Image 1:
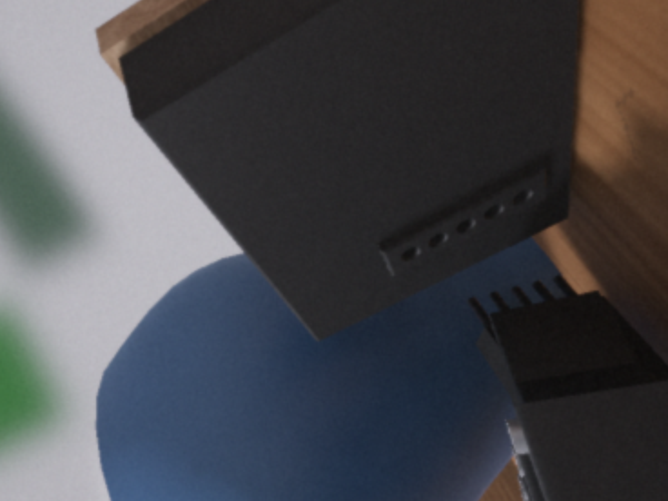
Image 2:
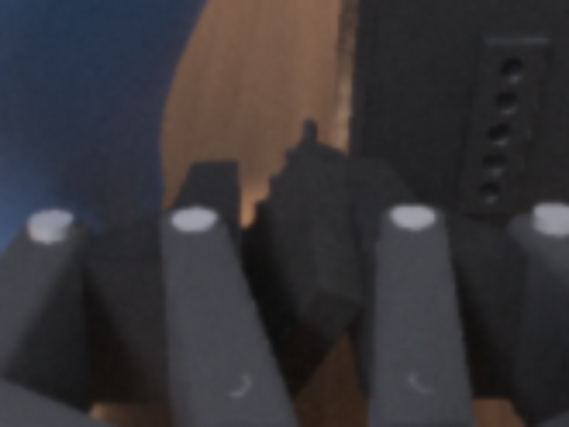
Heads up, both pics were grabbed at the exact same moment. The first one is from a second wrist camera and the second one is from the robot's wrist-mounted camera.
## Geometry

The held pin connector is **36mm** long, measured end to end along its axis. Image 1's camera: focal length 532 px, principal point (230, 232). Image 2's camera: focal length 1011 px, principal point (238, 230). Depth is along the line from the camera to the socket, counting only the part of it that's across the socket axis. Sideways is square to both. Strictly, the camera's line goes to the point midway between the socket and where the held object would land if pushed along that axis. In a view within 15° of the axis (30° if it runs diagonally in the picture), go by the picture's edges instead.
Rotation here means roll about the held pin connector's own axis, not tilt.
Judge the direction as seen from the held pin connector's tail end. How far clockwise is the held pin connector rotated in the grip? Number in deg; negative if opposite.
25
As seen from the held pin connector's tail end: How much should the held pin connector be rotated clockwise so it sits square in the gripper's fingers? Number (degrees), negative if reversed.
-25
